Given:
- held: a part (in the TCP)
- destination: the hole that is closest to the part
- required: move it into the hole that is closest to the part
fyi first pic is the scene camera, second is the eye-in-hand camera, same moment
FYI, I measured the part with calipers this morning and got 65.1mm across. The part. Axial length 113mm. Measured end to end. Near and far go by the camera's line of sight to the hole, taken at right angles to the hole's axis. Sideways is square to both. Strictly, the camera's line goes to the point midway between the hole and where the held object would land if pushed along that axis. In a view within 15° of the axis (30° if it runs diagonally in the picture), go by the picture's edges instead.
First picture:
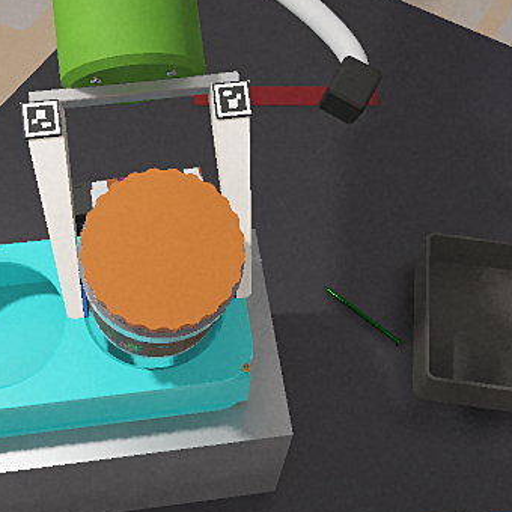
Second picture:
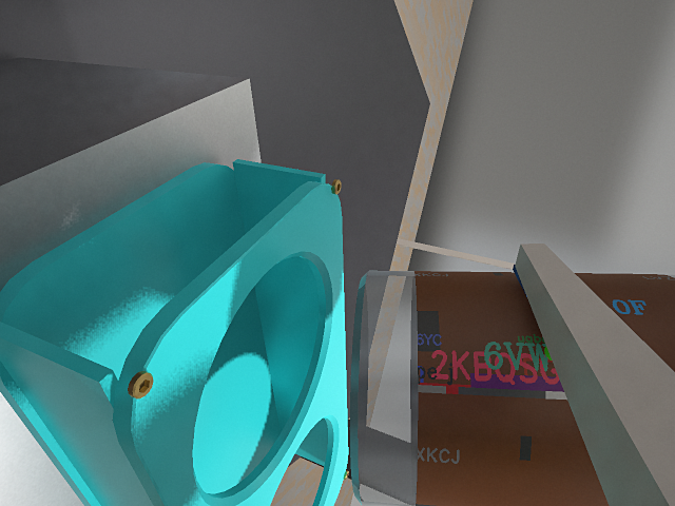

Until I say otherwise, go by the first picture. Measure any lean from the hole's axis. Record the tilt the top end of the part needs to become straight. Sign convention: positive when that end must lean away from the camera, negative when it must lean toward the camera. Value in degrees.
18°

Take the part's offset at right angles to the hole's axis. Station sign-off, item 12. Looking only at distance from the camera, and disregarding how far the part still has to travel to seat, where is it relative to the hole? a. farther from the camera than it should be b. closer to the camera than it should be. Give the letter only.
b

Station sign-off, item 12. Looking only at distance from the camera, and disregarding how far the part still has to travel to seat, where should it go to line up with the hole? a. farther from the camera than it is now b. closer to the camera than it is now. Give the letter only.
a

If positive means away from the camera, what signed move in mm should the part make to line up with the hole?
+7.3 mm

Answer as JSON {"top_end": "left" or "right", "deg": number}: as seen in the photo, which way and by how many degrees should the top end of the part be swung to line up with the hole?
{"top_end": "left", "deg": 2}
